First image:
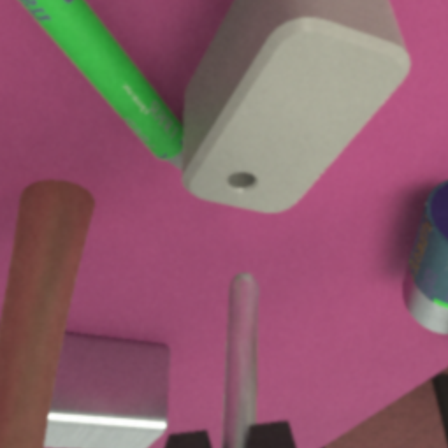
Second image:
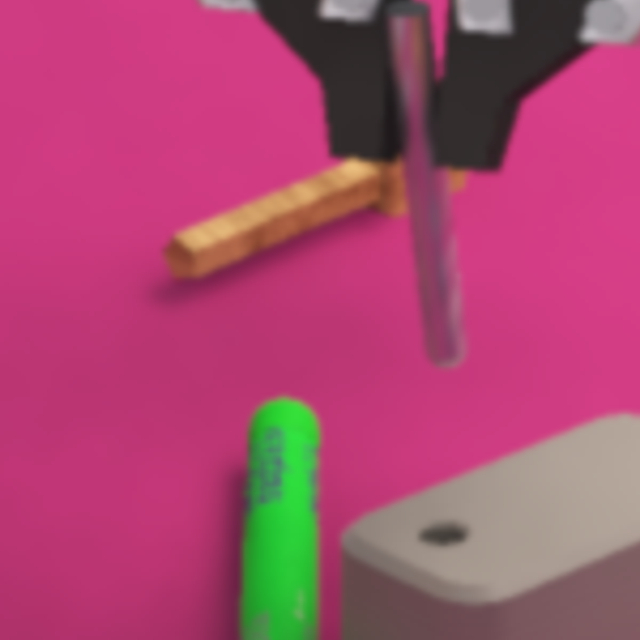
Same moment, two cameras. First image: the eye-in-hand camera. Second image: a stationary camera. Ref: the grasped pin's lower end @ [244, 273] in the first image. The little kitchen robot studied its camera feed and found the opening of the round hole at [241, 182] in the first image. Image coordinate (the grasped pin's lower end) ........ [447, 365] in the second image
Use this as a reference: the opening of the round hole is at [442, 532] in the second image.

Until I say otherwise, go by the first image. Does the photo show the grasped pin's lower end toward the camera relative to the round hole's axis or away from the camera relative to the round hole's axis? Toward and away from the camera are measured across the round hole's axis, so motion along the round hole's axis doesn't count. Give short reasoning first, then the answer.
The first image: tip at [244, 273], round hole at [241, 182]
The second image: tip at [447, 365], round hole at [442, 532]
Let g be the gap along the axis, d the offset away from the first image's camera, and s the offset to the right in the first image
s ≈ -0.3 mm
In the first image it looks 16.8 mm out along the axis: 0.81 g + 0.58 d = 16.8
In the second image it looks 20.9 mm out along the axis: 0.89 g - 0.42 d - 0.16 s = 20.9
Solving: g = 22.4 mm, d = -2.3 mm
Final answer: Toward
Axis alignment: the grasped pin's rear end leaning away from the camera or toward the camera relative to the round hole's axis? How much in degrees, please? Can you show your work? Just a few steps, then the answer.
If it were straight, the grasped pin would be seen about 62° from end-on
It's seen about 68° from end-on
Its rear end leans 68 - 62 = 6° away from the camera, so its tip points toward the camera
Final answer: Away, 6°
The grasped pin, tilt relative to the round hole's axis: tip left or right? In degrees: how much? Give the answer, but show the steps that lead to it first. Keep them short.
Tip at [244, 273]
20 mm back along its center line: [240, 391]
If it were straight, that would be at [250, 388]
The difference has a component of 9.9 px left
At about 6.11 px/mm, that's 9.9 / 6.11 = 1.6 mm
Its rear end leans asin(1.6 / 20) = 5° that way, so its tip points right
Final answer: Right, 5°
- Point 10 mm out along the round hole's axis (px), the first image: [243, 222]
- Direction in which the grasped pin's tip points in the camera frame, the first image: [0.02, -0.76, 0.65]
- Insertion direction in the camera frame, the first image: [-0.06, -0.70, 0.72]
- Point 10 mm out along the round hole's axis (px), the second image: [443, 461]
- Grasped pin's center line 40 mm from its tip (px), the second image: [415, 77]
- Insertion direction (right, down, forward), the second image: [-0.03, 0.92, 0.39]
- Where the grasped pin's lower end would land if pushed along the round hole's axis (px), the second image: [445, 524]
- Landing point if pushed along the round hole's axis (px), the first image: [239, 176]
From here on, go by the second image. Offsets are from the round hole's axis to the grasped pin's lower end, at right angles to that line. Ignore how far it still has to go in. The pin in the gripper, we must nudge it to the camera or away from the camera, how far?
To the camera, 2.2 mm.
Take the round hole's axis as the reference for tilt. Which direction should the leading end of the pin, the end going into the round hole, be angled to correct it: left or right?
left
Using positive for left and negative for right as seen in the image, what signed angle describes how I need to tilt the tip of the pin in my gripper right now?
6°
